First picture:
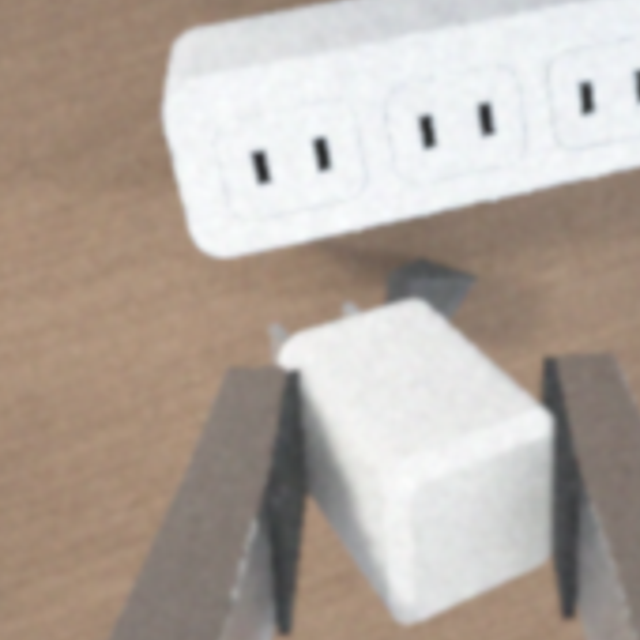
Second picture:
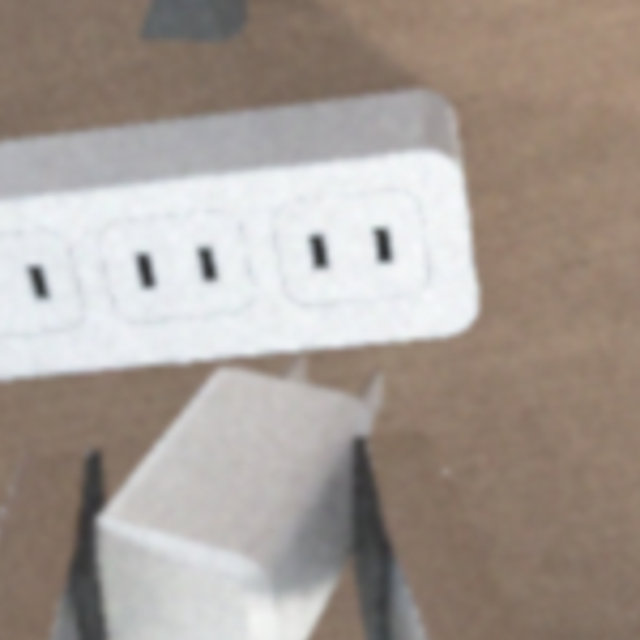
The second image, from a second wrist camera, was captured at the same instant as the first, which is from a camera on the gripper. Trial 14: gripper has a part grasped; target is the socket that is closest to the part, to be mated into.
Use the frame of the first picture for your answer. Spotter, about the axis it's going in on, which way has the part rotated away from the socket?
Clockwise
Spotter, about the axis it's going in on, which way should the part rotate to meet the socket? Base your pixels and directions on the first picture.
Counterclockwise
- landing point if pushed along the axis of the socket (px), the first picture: (294, 186)
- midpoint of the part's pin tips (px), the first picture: (310, 330)
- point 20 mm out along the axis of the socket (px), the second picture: (348, 298)
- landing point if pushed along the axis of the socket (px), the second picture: (349, 221)
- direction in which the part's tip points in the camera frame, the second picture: [0.41, -0.42, 0.81]
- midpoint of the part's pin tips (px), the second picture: (339, 375)
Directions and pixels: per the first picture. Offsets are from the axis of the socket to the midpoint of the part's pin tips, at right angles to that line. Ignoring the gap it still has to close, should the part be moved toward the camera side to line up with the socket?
Yes
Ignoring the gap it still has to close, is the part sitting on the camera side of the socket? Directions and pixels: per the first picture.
No
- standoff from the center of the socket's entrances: 55.0 mm
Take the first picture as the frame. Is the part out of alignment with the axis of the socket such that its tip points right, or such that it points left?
left
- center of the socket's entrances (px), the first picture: (291, 160)
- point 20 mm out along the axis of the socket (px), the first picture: (296, 203)
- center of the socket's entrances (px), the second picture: (351, 248)
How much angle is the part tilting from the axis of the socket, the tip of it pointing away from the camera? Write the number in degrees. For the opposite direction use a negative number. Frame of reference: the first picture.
1.8
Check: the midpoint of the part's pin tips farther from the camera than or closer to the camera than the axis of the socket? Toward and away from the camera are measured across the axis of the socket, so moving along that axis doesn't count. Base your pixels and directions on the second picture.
closer
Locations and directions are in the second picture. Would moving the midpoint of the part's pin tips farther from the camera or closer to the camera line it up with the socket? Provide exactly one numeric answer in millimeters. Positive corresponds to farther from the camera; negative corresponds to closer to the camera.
5.8
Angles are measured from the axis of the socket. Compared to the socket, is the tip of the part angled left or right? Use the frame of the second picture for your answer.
Right.
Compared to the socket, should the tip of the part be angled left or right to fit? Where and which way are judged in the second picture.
Left.
